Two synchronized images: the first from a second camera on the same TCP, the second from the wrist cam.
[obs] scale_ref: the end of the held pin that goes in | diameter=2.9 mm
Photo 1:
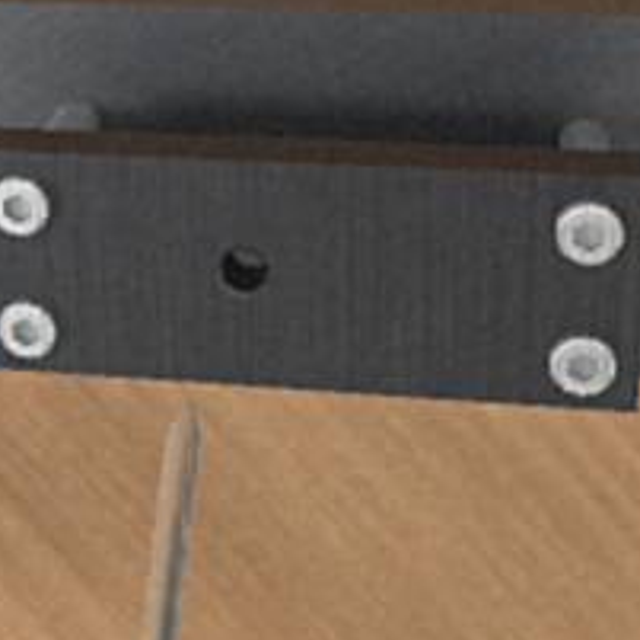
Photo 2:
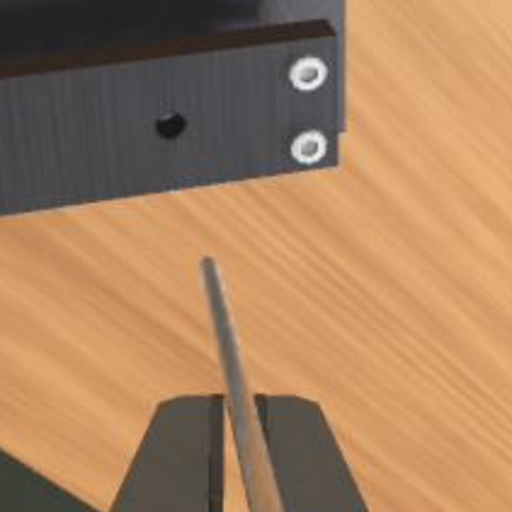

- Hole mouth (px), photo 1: (242, 273)
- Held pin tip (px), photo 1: (188, 400)
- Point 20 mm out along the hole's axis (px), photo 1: (209, 366)
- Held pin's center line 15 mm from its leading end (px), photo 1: (172, 539)
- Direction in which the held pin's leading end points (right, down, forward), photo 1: [0.12, -0.59, 0.80]
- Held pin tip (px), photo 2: (205, 256)
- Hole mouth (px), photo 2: (170, 127)
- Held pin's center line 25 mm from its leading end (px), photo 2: (223, 332)
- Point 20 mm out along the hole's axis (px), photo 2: (192, 195)
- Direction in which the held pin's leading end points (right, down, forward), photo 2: [-0.09, -0.10, 0.99]
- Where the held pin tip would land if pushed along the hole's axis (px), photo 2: (170, 141)
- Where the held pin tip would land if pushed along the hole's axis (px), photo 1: (244, 249)
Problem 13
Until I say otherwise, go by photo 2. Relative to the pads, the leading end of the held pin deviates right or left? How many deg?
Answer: Left, 6°
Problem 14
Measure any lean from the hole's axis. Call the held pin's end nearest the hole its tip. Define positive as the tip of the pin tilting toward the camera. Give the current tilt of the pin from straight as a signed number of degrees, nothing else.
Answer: -17
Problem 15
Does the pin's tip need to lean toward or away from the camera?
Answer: It needs to lean toward the camera.
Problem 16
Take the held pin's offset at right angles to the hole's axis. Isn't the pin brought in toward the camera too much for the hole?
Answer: No
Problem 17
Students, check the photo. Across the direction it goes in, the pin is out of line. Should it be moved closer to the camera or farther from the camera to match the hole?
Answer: Closer
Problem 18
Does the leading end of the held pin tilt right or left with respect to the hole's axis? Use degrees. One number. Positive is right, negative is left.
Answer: 1
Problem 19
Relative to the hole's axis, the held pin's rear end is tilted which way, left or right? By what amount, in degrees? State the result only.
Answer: Left, 1°
